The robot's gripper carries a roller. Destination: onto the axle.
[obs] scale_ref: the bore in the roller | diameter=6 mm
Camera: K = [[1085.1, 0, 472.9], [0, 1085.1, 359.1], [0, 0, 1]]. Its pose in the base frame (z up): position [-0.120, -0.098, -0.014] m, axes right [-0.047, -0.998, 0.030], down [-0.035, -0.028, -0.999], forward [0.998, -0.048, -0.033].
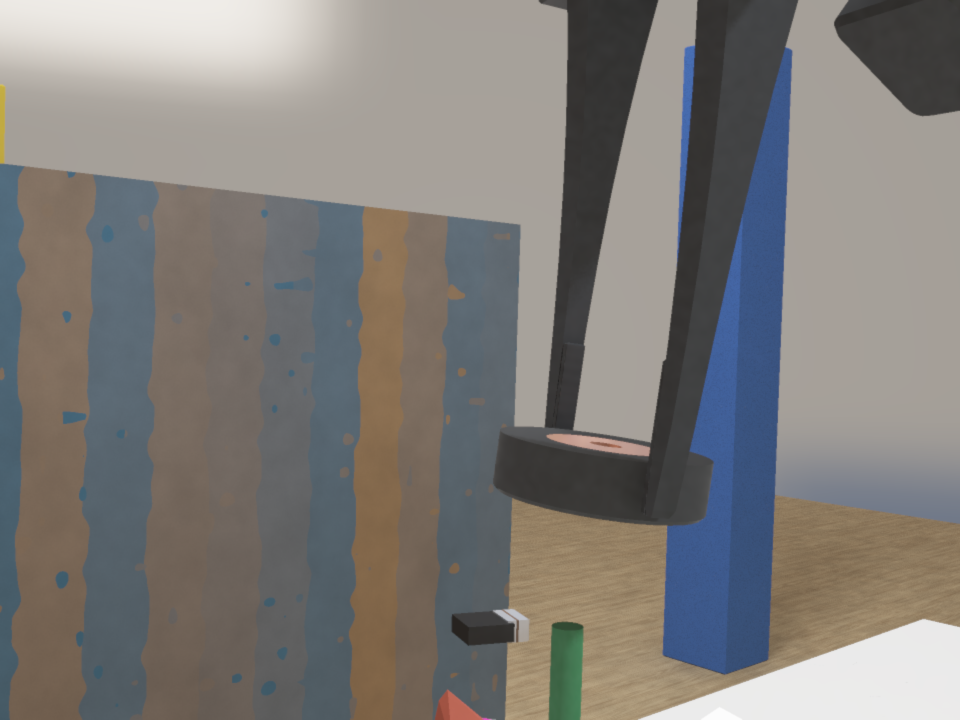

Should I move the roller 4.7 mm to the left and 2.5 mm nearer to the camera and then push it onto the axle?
Not yet. Tilt the roller's back end 6.2 degrees to the left, pivoting on its leading end. Then make that move, and slide it straight on.
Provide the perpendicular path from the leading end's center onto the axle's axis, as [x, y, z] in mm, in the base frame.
[-1.7, 5.0, 0.0]
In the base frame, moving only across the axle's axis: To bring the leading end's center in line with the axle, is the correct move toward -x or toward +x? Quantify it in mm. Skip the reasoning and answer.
-x, 1.7 mm
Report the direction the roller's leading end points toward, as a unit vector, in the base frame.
[0.02, 0.11, -0.99]
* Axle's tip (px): (567, 626)
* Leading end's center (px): (597, 501)
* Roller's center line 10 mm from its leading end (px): (605, 447)
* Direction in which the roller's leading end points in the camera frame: [-0.14, 0.99, 0.04]
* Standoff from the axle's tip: 22.6 mm
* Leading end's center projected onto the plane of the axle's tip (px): (593, 623)
